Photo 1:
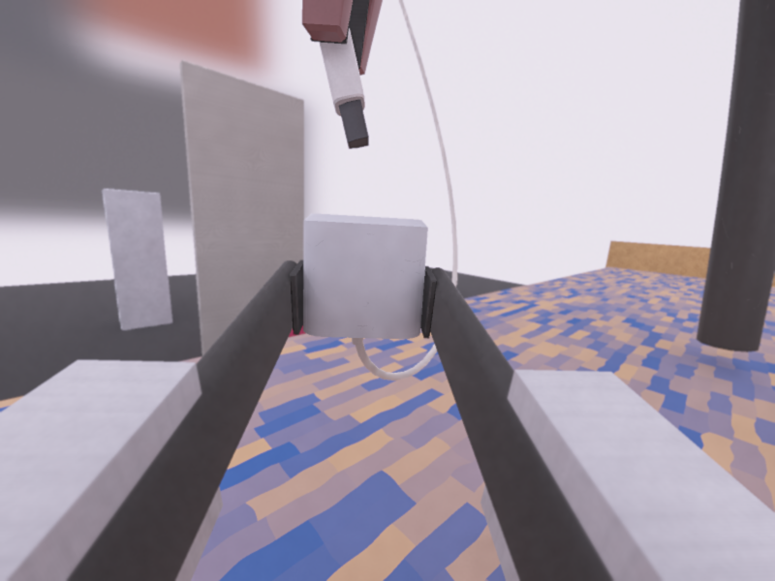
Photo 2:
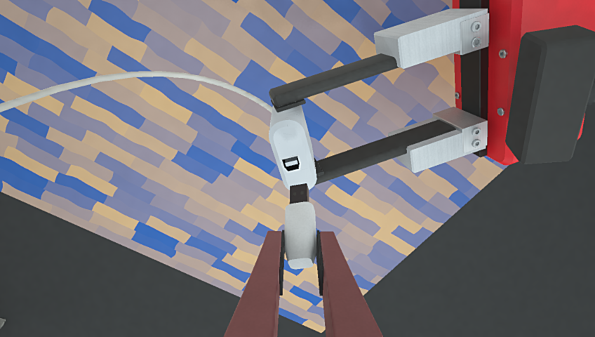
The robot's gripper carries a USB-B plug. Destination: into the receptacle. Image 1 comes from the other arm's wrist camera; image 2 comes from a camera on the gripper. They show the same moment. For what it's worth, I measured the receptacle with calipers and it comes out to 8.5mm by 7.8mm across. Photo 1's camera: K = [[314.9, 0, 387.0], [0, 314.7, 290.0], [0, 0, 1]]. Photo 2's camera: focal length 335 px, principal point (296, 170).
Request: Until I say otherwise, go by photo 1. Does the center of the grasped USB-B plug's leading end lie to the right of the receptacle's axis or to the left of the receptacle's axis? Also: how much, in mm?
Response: 2.0 mm left

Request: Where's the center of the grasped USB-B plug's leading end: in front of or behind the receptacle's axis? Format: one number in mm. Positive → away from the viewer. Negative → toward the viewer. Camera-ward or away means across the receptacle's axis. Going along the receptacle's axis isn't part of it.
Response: -3.5

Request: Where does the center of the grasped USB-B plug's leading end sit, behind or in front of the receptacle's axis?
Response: in front

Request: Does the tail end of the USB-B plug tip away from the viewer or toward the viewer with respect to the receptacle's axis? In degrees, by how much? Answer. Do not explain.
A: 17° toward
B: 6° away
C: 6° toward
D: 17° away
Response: B

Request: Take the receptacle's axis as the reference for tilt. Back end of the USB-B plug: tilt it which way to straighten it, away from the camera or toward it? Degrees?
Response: Toward the camera, 6°

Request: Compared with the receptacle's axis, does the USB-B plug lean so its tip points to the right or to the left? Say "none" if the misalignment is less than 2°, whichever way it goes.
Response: right

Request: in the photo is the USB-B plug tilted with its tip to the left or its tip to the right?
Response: right
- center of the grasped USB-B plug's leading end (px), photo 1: (358, 144)
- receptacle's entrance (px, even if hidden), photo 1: (361, 217)
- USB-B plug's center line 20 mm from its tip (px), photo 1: (344, 81)
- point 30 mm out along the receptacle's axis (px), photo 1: (365, 126)
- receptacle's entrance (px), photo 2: (291, 164)
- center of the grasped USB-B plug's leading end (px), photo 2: (300, 189)
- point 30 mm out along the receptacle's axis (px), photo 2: (292, 195)
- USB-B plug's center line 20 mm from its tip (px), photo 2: (300, 224)
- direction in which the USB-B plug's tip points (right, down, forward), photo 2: [0.00, -0.71, 0.70]
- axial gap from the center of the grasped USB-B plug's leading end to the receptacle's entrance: 23.5 mm
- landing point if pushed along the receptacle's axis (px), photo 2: (298, 165)
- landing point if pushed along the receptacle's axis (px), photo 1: (356, 216)

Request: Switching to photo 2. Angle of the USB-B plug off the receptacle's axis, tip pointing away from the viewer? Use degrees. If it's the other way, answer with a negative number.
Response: -16
